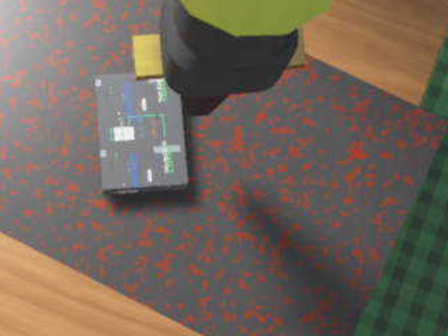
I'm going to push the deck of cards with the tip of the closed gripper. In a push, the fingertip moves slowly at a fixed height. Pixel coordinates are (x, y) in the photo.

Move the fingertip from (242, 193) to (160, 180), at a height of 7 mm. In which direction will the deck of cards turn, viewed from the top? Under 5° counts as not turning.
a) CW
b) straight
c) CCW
a

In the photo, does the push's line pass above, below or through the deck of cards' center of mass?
Below it

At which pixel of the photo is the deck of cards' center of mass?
(140, 132)
